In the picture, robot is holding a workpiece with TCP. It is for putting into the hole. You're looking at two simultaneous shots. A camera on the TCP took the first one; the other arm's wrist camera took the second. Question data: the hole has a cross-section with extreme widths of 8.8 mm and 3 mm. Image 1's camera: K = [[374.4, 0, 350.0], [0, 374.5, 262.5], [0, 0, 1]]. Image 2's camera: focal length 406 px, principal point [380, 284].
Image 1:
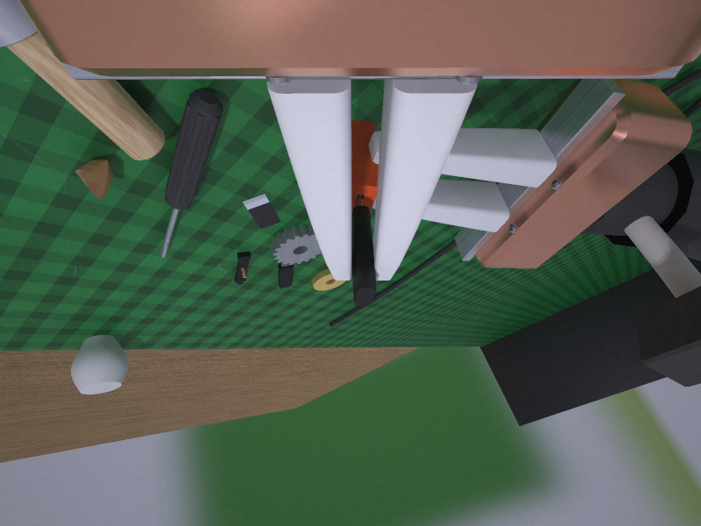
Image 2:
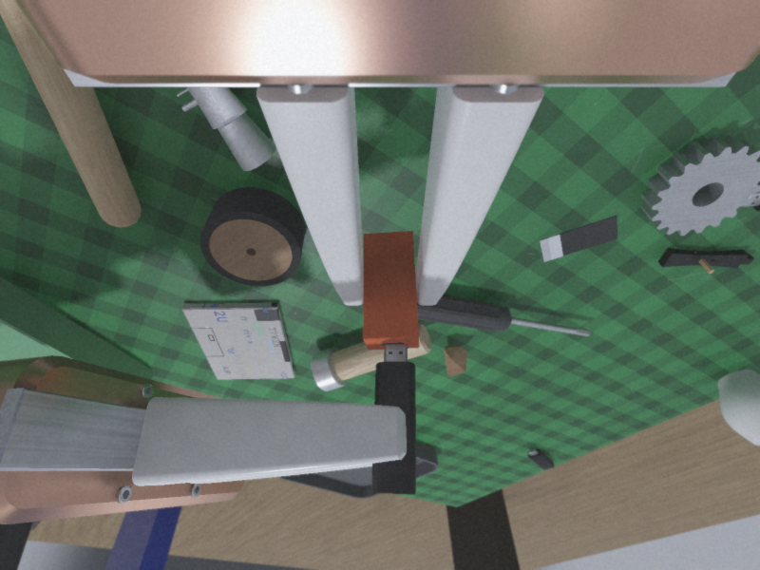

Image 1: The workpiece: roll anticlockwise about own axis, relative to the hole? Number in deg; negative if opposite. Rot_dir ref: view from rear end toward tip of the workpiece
1
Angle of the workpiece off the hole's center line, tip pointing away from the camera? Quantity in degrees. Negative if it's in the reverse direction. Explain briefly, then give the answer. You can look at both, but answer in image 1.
If it were straight, the workpiece would be seen about 48° from end-on
It's seen about 46° from end-on
Its rear end leans 48 - 46 = 2° nearer to the camera, so its tip points further from the camera
Answer: 2
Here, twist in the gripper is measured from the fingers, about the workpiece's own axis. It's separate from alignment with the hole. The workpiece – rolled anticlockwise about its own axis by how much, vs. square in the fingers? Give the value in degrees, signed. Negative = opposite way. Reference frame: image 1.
-9
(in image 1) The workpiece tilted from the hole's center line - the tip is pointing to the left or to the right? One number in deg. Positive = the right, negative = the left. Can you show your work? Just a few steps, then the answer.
Tip at [358, 203]
30 mm back along its center line: [362, 259]
If it were straight, that would be at [359, 261]
The difference has a component of 3.2 px to the right
At about 2.56 px/mm, that's 3.2 / 2.56 = 1.2 mm
Its rear end leans asin(1.2 / 30) = 2° that way, so its tip points to the left
Answer: -2
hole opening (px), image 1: [359, 201]
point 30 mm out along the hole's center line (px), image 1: [359, 258]
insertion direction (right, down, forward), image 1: [0.00, -0.84, 0.55]
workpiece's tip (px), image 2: [395, 344]
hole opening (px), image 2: [392, 344]
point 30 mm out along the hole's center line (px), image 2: [394, 434]
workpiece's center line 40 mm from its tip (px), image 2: [394, 469]
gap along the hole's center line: 0.3 mm
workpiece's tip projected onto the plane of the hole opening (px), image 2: [395, 343]
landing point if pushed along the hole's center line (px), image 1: [358, 203]
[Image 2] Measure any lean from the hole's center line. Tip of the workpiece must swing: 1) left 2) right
1
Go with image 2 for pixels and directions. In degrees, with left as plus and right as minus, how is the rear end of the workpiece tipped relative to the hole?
+2°
